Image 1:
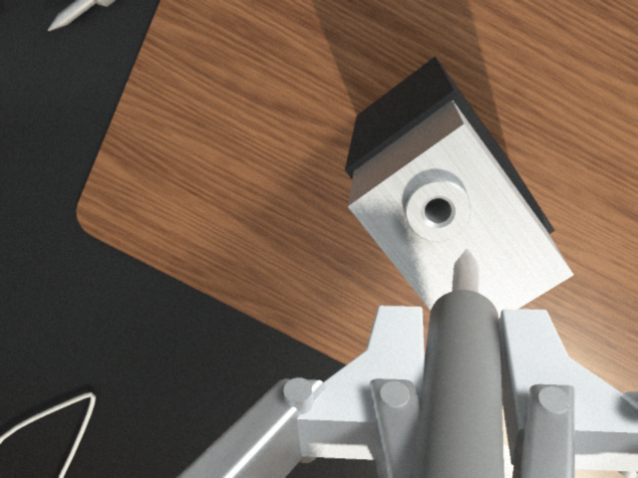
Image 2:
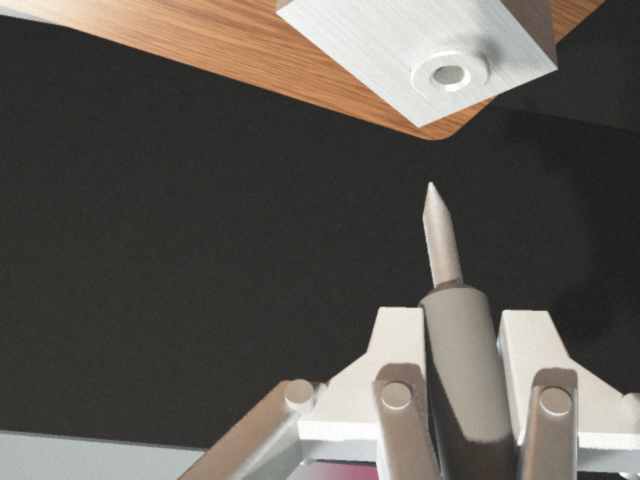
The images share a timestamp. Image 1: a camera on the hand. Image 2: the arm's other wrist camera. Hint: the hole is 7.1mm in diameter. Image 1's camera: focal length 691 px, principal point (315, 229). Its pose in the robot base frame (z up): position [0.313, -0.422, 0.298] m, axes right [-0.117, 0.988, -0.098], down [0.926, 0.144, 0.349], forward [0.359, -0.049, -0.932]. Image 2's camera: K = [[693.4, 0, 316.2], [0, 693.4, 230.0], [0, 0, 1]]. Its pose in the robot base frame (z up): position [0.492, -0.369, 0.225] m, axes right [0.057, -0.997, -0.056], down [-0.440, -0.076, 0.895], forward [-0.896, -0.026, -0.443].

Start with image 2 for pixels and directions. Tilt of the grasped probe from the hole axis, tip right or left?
Left
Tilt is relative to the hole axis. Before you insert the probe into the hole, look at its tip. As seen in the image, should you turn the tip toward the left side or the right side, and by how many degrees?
The right side, 7 degrees
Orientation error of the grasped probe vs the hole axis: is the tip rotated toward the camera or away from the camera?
Away
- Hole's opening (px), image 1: (438, 212)
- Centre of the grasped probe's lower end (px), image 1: (467, 250)
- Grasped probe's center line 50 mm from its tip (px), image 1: (460, 394)
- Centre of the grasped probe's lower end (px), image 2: (430, 183)
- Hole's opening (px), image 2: (449, 78)
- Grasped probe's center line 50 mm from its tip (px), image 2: (473, 422)
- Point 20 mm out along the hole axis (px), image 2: (452, 154)
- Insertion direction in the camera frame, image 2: [0.06, -0.89, 0.44]
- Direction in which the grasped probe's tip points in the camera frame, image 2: [-0.05, -0.84, 0.54]
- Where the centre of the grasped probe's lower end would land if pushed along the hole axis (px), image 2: (428, 79)
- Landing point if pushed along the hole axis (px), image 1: (456, 211)
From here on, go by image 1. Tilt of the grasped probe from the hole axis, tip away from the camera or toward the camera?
Toward
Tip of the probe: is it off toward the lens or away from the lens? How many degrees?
Toward the lens, 4°
